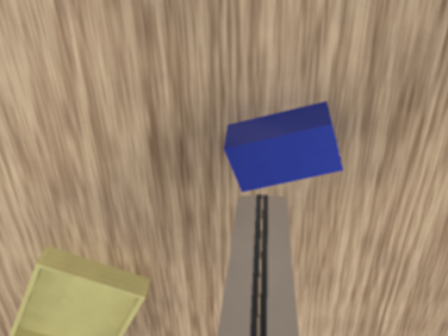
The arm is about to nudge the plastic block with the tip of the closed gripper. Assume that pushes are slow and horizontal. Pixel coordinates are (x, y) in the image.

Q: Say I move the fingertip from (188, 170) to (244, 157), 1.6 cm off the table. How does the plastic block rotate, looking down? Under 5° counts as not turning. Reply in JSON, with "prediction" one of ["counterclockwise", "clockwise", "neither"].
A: {"prediction": "neither"}
